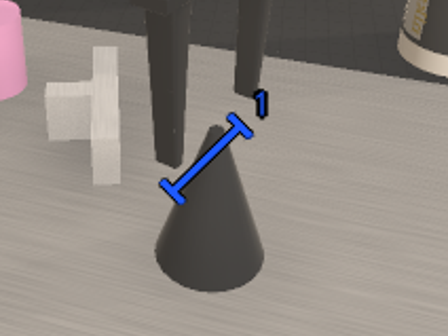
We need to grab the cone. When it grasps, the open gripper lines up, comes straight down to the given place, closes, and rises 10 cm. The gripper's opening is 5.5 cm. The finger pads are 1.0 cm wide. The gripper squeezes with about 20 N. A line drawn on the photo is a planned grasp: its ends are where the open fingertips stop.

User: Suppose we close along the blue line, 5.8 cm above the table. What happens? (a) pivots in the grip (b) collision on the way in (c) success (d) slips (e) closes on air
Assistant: c
